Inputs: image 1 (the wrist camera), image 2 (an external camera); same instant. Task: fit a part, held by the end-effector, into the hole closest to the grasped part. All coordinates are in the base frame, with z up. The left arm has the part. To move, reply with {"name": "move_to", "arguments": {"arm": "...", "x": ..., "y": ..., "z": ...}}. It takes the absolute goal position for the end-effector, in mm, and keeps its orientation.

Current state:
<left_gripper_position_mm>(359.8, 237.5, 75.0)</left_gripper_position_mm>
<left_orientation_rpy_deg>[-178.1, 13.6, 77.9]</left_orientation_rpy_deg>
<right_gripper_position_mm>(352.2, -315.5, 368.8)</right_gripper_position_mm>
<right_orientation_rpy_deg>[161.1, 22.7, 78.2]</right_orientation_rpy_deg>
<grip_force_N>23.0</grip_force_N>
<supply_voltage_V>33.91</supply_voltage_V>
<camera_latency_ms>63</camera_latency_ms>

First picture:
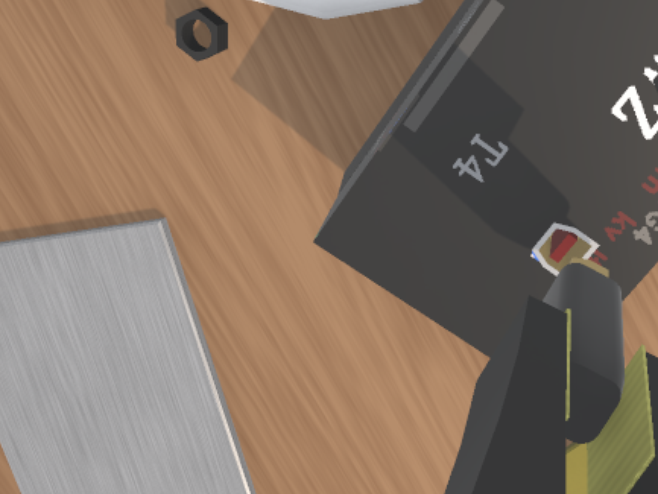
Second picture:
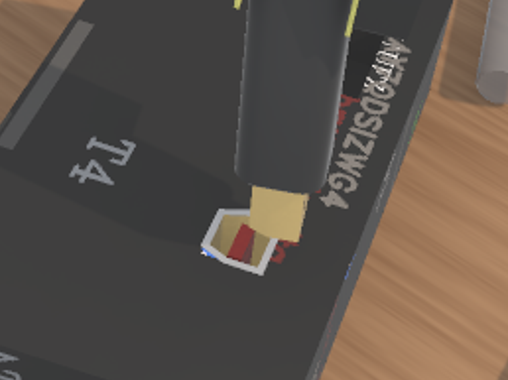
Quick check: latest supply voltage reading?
33.91 V
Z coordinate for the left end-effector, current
75.0
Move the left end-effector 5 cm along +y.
{"name": "move_to", "arguments": {"arm": "left", "x": 359.8, "y": 287.5, "z": 75.0}}
